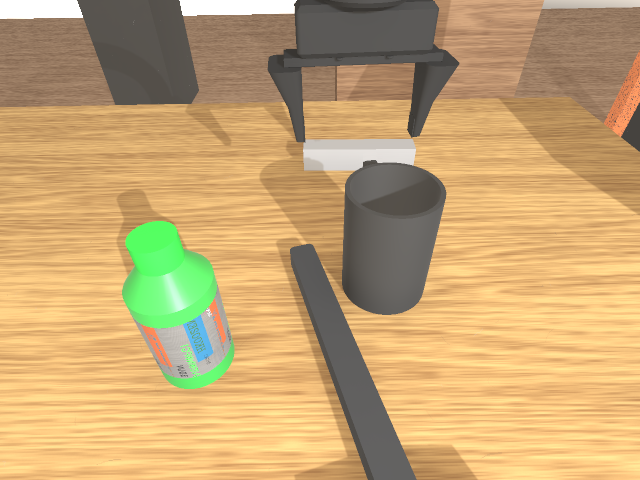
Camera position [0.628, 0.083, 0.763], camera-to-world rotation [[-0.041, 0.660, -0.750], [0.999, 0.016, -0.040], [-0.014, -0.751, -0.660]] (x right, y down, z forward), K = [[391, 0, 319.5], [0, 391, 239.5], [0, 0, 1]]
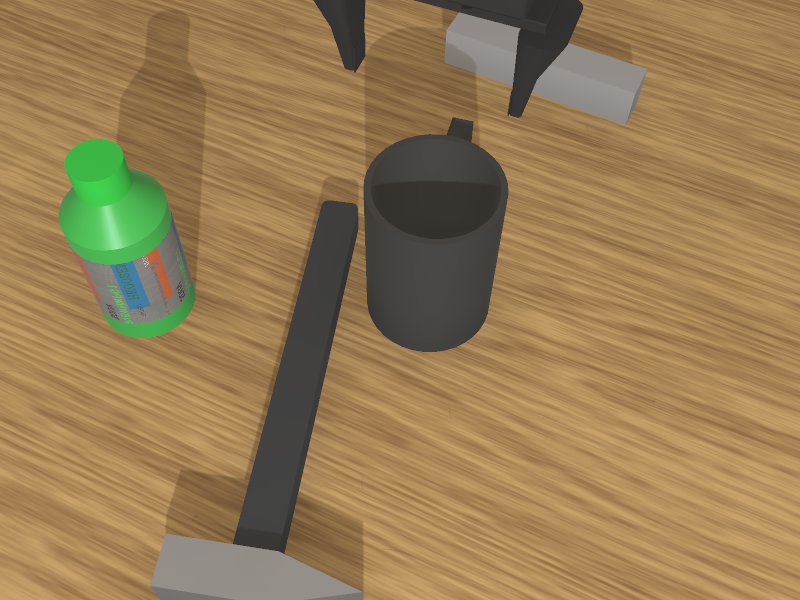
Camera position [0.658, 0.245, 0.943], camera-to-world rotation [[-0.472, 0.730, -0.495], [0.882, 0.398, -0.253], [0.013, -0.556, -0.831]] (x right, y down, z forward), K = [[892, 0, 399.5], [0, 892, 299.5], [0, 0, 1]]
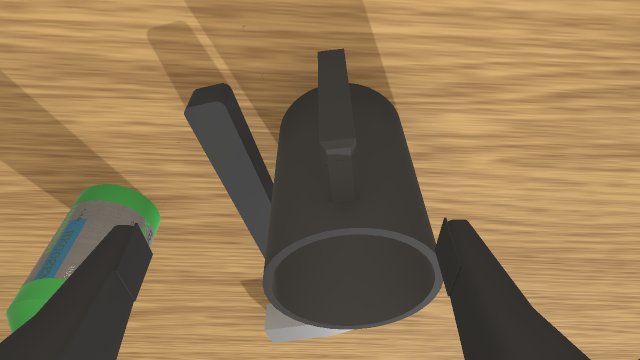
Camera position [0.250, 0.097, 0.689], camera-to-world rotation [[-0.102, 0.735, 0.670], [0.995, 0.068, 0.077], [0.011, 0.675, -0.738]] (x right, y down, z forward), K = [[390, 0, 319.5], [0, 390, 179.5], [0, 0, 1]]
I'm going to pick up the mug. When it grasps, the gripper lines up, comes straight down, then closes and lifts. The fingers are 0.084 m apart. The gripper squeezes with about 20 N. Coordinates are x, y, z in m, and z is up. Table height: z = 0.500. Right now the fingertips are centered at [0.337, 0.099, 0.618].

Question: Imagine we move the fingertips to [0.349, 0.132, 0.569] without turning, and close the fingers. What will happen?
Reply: It's held firmly, and lifts cleanly.

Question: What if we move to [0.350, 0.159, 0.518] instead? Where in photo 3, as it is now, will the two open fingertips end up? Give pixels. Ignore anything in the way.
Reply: [334, 108] and [498, 105]

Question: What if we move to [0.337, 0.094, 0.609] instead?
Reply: [136, 216] and [415, 211]

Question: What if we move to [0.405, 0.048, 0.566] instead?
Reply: [99, 237] and [270, 234]

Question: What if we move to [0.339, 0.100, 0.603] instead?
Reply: [165, 206] and [430, 202]
